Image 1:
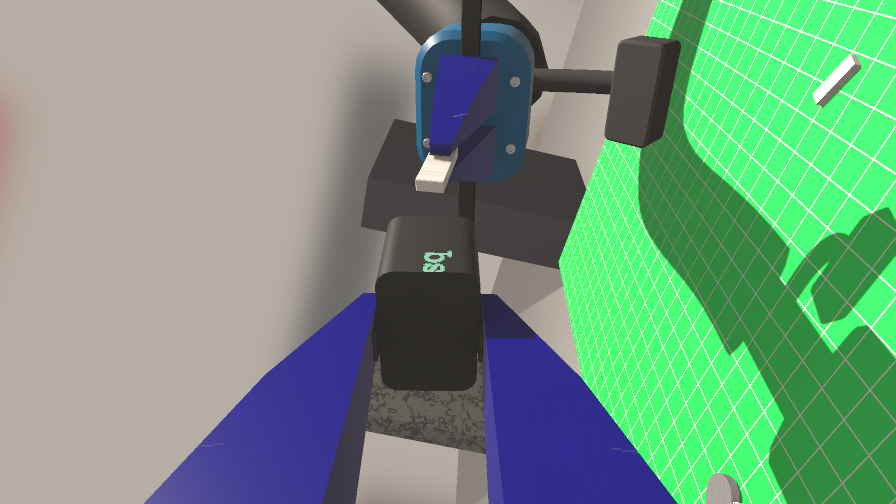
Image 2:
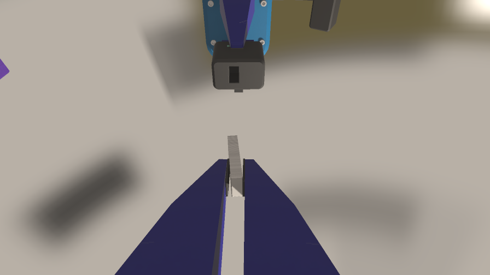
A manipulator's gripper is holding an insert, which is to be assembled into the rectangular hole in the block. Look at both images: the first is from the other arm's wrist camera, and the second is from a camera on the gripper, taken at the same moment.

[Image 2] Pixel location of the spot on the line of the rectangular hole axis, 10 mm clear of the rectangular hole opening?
[233, 83]
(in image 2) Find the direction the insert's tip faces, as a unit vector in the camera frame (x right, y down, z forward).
[-0.09, -0.52, 0.85]
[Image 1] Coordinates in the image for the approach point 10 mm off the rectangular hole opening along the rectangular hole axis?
[436, 260]
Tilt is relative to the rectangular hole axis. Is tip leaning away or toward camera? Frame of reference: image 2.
away
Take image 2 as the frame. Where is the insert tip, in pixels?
[232, 144]
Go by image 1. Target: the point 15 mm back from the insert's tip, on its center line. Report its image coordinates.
[437, 168]
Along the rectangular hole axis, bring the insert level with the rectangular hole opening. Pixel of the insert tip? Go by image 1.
[420, 279]
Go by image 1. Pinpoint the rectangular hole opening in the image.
[435, 279]
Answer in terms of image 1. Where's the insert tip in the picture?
[429, 186]
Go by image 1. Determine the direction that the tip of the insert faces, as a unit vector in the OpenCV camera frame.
[-0.18, 0.56, -0.81]
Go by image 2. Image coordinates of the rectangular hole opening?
[233, 74]
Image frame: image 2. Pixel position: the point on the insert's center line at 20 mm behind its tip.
[235, 168]
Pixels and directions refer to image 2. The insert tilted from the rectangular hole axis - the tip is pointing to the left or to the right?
Left
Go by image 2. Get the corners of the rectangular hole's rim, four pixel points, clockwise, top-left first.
[228, 66], [238, 66], [238, 82], [229, 82]
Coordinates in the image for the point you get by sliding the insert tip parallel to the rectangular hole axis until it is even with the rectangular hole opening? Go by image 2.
[233, 80]
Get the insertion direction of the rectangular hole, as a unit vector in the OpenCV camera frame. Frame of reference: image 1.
[-0.01, 0.51, -0.86]
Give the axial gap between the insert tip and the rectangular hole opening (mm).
61.8
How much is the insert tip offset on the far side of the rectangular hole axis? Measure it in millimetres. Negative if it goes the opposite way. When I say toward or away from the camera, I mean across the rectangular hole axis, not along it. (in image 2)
3.9
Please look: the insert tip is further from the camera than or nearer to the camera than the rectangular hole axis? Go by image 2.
Further
